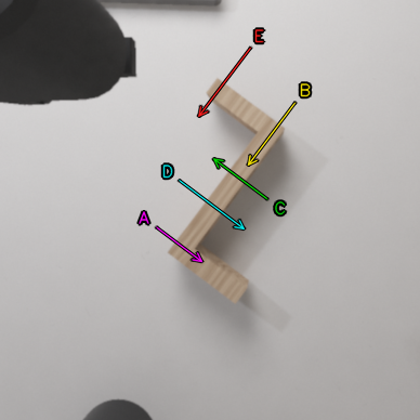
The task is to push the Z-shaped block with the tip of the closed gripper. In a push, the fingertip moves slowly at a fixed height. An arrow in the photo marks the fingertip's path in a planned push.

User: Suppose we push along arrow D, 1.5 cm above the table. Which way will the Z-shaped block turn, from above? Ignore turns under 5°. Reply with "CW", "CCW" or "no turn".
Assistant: CCW
